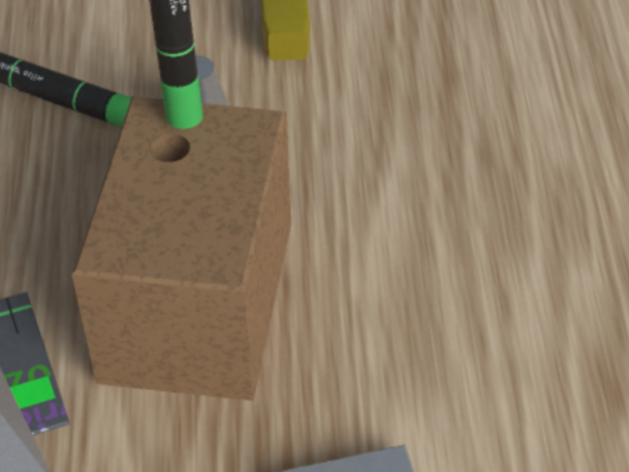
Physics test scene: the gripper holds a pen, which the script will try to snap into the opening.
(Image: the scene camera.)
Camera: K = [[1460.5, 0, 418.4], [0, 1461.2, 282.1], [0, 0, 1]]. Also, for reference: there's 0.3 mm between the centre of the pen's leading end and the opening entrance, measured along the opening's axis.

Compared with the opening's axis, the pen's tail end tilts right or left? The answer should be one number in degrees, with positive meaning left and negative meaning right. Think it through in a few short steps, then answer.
Bottom at (184, 119)
30 mm back along its center line: (172, 26)
If it were straight, that would be at (174, 30)
The difference has a component of 1.2 px left
At about 4.13 px/mm, that's 1.2 / 4.13 = 0.3 mm
Its tail end leans asin(0.3 / 30) = 1° that way, so its bottom points right
Answer: 1
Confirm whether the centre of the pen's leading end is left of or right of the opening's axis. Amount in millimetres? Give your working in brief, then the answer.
Bottom at (184, 119), opening at (169, 148)
Gap along the axis ≈ 0.3 mm
Pushed straight in, it lands at (184, 120)
Its miss has a component of 18.3 px right
Scale that way ≈ 3.92 px/mm
Offset = 18.3 / 3.92 = 4.7 mm
Answer: 4.7 mm right
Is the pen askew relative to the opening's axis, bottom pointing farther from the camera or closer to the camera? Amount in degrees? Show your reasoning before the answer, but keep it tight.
If it were straight, the pen would be seen about 46° from end-on
It's seen about 49° from end-on
Its tail end leans 49 - 46 = 3° farther from the camera, so its bottom points closer to the camera
Answer: 3° closer
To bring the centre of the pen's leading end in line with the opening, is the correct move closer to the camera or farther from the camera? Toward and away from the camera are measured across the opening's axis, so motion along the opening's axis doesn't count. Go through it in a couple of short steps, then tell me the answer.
Bottom at (184, 119), opening at (169, 148)
Gap along the axis ≈ 0.3 mm
Pushed straight in, it lands at (184, 120)
Its miss has a component of 25.8 px farther from the camera
Scale that way ≈ 2.72 px/mm
Offset = 25.8 / 2.72 = 9.5 mm
Answer: closer
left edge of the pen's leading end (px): (170, 121)
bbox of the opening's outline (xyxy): [149, 133, 190, 162]
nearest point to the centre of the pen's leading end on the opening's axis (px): (169, 147)
